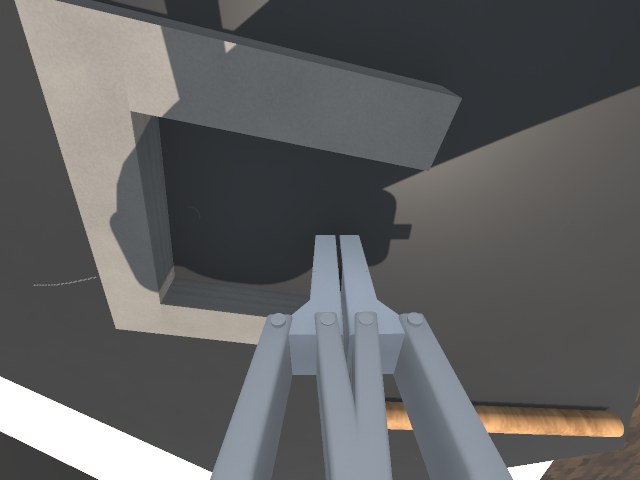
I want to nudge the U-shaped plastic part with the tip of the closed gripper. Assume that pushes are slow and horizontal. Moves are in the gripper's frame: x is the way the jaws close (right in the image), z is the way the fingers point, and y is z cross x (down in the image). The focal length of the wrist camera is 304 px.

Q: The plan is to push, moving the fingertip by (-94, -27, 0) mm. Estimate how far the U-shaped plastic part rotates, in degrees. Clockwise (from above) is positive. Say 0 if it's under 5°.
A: 0
